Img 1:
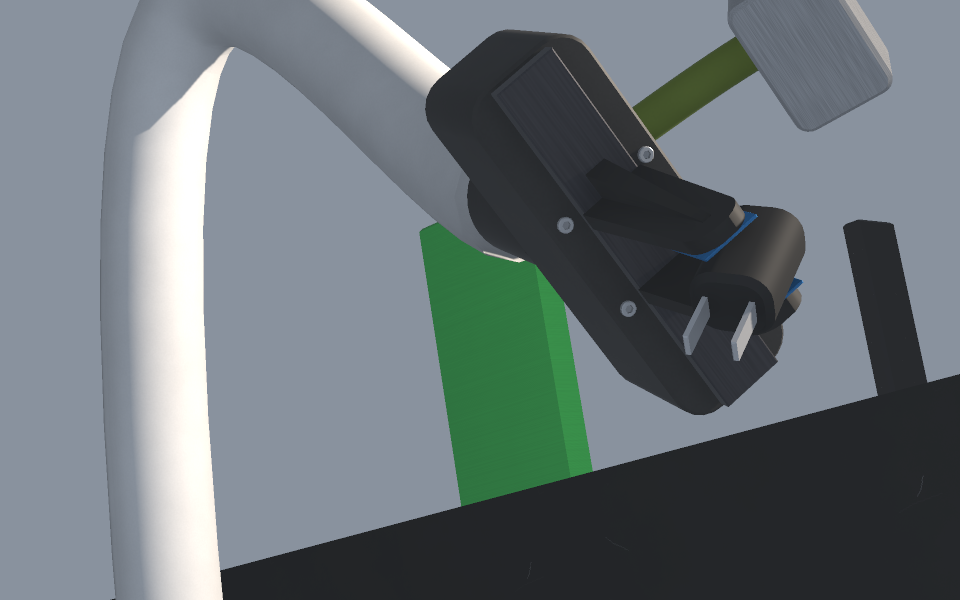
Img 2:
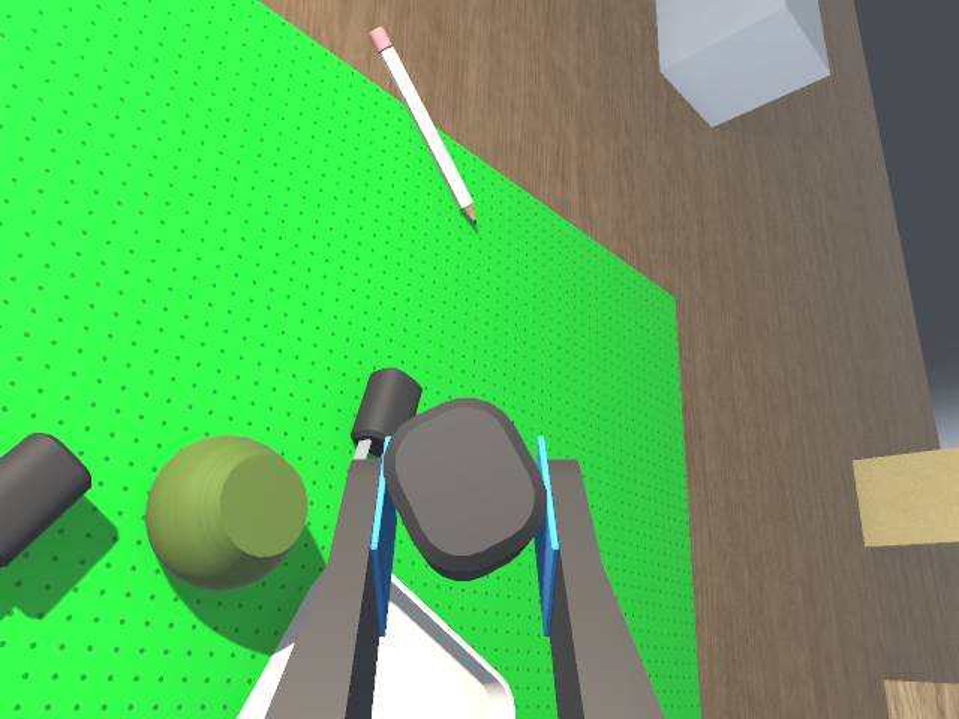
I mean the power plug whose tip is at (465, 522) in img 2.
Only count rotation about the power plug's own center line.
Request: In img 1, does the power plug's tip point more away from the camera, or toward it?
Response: toward
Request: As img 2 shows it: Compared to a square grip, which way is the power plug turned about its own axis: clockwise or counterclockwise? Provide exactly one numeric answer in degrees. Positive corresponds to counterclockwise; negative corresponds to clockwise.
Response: +27
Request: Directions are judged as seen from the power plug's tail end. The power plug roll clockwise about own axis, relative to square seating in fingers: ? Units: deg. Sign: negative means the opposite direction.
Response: -27
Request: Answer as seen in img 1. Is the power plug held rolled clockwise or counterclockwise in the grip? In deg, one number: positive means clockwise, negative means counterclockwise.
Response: +27
